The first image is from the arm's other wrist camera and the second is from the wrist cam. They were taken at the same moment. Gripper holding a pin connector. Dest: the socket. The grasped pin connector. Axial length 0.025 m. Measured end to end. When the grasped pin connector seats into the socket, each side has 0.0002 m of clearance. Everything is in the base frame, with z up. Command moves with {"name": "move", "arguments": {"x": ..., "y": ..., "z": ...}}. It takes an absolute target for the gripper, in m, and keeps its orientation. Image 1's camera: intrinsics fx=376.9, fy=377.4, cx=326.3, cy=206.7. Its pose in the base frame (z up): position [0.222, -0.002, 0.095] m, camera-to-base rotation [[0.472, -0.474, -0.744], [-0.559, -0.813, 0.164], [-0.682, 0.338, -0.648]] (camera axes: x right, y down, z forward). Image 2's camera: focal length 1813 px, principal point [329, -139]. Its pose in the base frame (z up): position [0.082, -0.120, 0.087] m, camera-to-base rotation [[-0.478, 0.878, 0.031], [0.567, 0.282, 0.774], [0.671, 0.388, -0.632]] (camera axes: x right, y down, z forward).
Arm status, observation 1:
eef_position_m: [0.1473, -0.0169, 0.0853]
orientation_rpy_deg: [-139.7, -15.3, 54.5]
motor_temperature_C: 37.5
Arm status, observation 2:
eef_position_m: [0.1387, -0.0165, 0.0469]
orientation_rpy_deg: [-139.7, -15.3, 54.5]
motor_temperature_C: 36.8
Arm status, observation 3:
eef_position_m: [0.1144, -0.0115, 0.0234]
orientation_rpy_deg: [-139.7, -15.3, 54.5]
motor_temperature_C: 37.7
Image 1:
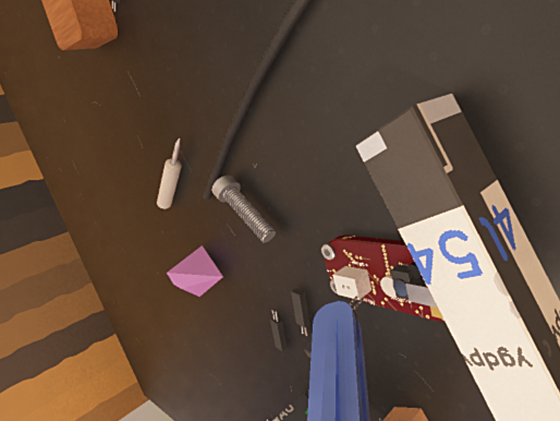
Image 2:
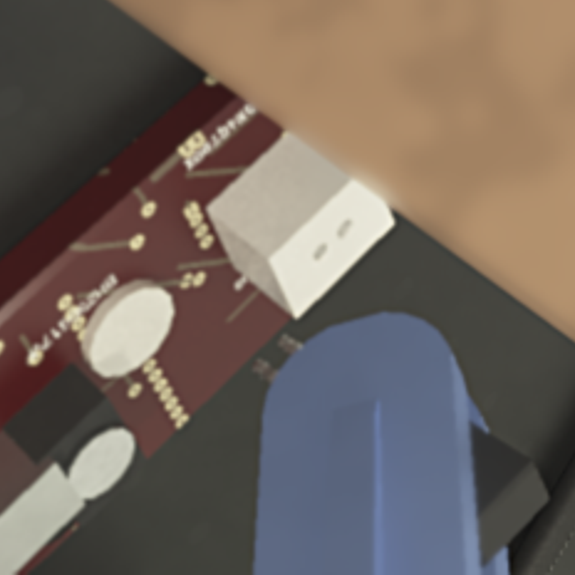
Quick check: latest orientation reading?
[-139.7, -15.3, 54.5]
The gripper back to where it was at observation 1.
{"name": "move", "arguments": {"x": 0.1473, "y": -0.0169, "z": 0.0853}}
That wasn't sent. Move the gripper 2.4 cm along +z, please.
{"name": "move", "arguments": {"x": 0.1144, "y": -0.0115, "z": 0.0474}}
